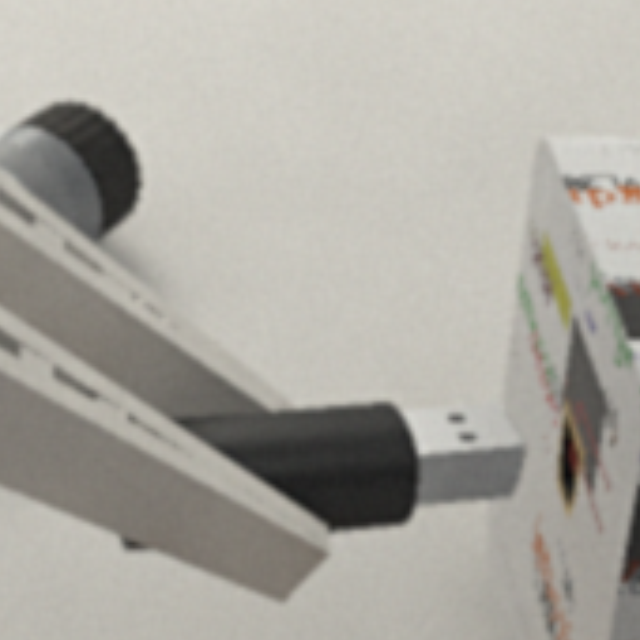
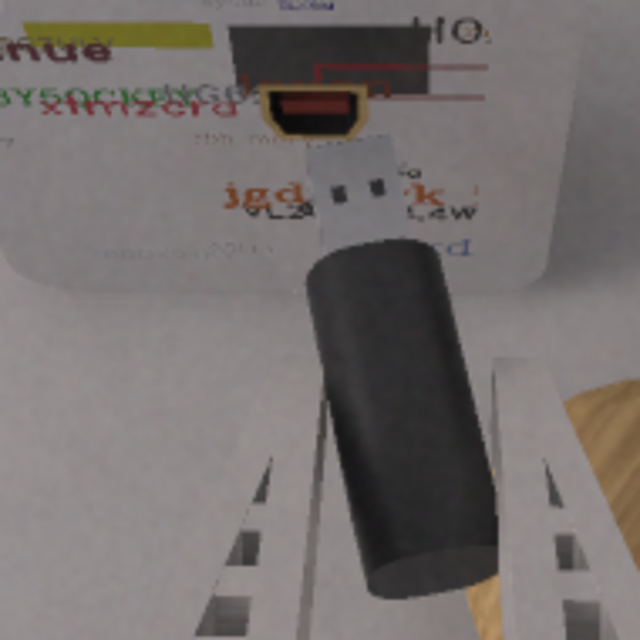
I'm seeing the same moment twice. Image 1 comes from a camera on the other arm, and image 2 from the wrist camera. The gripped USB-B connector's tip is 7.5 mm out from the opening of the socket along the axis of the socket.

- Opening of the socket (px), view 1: (568, 463)
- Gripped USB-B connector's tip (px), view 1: (508, 452)
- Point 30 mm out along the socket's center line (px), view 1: (289, 461)
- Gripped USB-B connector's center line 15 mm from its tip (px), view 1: (372, 465)
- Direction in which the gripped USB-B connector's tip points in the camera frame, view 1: [0.95, -0.08, 0.29]
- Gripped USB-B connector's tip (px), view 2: (348, 160)
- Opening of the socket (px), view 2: (314, 113)
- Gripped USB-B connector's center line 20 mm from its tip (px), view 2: (389, 349)
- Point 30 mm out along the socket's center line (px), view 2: (303, 398)
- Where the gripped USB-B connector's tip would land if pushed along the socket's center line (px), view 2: (350, 92)
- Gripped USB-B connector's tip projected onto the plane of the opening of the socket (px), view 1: (579, 453)
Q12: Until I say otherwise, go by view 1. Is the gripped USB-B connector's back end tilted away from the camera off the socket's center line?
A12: No
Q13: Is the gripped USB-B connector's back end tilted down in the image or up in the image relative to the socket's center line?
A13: Down
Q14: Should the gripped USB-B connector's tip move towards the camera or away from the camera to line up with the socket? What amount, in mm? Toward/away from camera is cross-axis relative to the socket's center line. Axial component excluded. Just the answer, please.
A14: 5 mm away
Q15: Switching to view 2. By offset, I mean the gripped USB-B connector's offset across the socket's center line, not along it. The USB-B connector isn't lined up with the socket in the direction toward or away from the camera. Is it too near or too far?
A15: Too near
